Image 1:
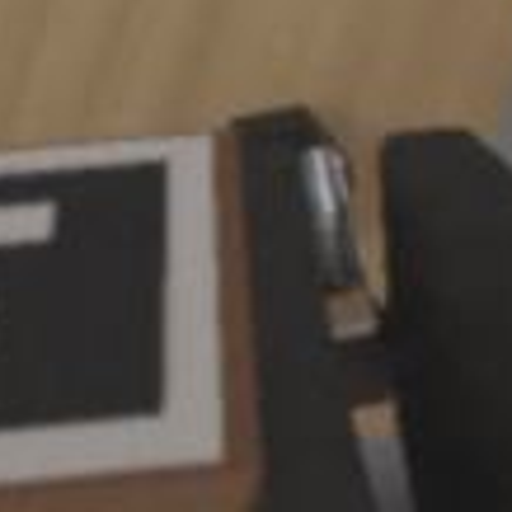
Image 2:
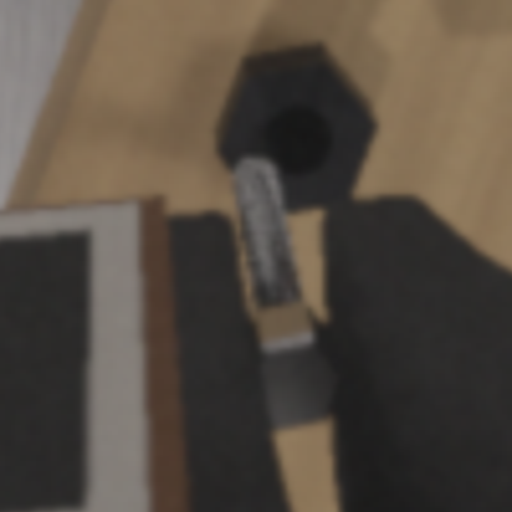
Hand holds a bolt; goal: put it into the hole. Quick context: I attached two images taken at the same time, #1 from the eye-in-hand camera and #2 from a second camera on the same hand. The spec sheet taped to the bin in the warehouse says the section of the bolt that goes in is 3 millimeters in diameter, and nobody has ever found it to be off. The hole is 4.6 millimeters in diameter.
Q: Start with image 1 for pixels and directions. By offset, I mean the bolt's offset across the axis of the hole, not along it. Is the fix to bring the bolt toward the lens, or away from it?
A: Away from the lens, 1.8 mm.
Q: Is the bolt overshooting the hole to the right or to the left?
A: right
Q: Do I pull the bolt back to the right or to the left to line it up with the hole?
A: left
